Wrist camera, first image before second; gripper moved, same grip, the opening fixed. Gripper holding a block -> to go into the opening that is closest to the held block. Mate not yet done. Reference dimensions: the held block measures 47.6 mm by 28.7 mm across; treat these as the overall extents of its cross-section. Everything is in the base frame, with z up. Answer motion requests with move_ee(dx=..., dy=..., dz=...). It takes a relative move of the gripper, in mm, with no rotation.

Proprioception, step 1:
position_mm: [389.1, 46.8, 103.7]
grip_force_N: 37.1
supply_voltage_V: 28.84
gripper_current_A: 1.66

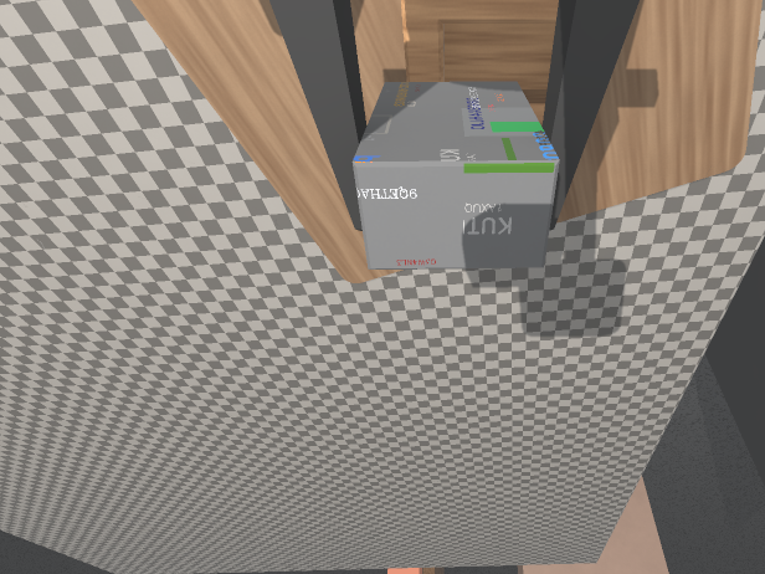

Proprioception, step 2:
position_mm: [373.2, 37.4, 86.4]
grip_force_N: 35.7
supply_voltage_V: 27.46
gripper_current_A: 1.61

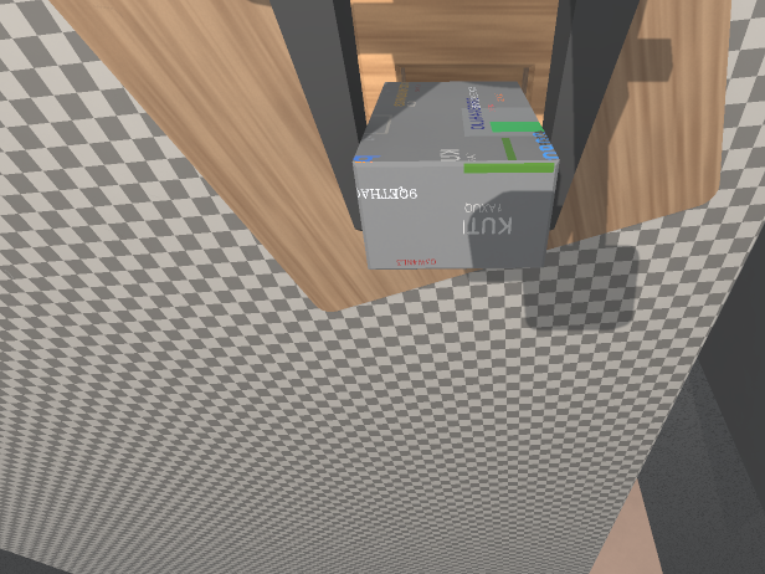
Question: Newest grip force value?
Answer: 35.7 N
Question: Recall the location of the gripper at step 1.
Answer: [389.1, 46.8, 103.7]
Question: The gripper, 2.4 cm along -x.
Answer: move_ee(dx=-24.0, dy=0.0, dz=0.0)
